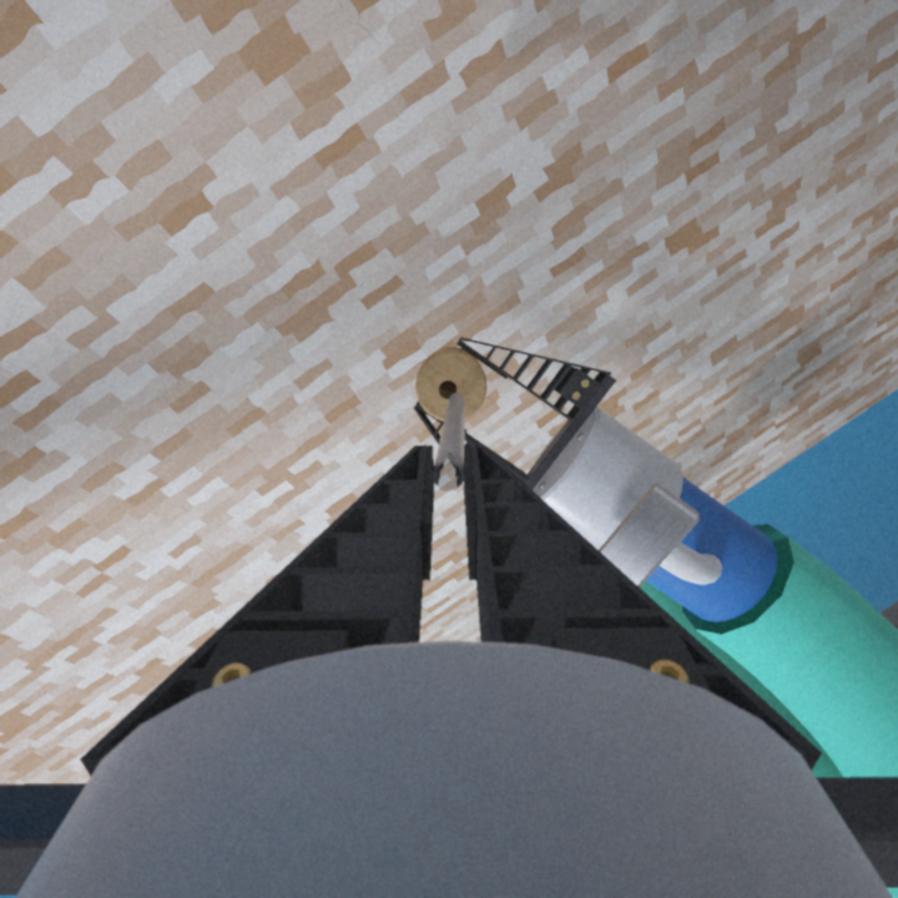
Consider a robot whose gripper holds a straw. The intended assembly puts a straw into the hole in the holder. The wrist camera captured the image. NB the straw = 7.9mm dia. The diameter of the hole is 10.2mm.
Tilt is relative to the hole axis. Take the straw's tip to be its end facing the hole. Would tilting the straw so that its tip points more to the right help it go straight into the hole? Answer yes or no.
no

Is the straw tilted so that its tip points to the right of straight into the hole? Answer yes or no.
yes

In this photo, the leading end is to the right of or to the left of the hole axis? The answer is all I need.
right

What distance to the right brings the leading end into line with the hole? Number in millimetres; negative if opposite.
-5

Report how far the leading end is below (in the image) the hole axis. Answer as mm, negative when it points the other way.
4

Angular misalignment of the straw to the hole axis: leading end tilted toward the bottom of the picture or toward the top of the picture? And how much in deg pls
down, 1°
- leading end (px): (456, 400)
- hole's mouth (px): (447, 389)
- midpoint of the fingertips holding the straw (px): (448, 469)
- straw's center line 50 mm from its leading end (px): (454, 417)
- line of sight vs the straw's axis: 8°
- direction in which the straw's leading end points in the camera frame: [0.03, -0.24, 0.97]

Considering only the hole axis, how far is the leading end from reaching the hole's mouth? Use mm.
Unclear when looking along the axis: about 0 to 21 mm. A side view would settle it.
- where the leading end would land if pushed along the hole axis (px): (456, 397)
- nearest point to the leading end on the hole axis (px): (447, 392)
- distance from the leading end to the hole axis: 6 mm
